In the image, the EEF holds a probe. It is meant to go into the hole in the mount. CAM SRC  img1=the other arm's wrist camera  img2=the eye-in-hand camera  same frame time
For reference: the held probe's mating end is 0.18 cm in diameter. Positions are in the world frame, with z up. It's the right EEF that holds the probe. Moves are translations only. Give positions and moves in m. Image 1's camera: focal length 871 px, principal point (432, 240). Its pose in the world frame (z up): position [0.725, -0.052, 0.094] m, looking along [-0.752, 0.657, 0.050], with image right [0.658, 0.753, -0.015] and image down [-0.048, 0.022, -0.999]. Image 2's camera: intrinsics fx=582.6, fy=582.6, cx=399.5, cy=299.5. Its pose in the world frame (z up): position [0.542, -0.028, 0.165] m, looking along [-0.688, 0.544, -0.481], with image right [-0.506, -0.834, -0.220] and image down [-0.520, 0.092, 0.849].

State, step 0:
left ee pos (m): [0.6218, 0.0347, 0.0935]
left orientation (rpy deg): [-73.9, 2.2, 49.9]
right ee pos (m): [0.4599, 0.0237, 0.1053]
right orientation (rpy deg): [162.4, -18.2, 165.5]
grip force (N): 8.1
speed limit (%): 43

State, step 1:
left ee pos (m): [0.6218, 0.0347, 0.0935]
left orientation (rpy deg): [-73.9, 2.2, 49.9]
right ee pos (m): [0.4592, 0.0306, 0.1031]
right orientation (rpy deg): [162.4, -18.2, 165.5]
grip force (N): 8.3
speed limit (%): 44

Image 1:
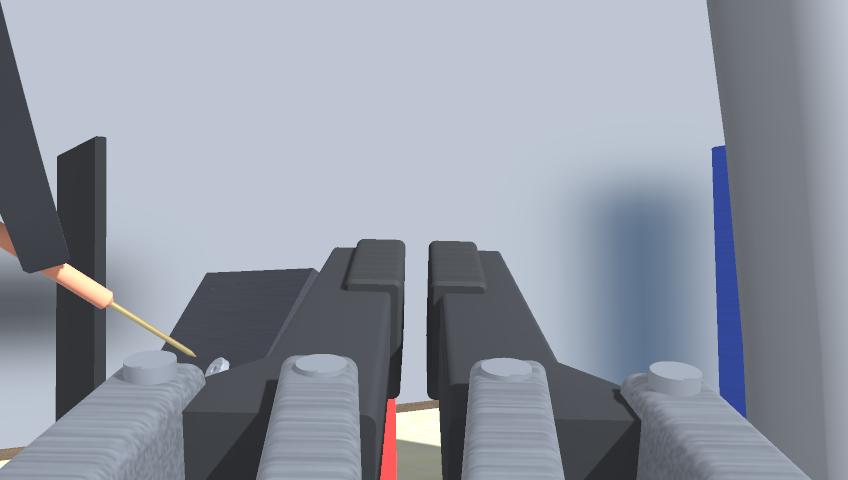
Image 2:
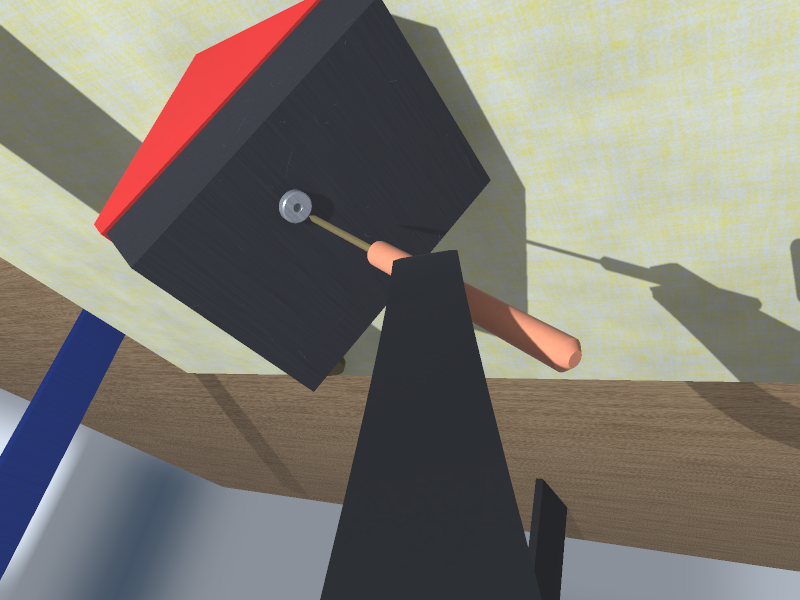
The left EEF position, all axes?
[0.6218, 0.0347, 0.0935]

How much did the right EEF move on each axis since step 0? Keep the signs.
[-0.0007, 0.0069, -0.0022]

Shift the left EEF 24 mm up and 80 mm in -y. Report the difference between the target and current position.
[0.0000, -0.0800, 0.0240]

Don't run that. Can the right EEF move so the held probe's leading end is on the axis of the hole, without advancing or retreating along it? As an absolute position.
[0.4590, 0.0304, 0.1028]
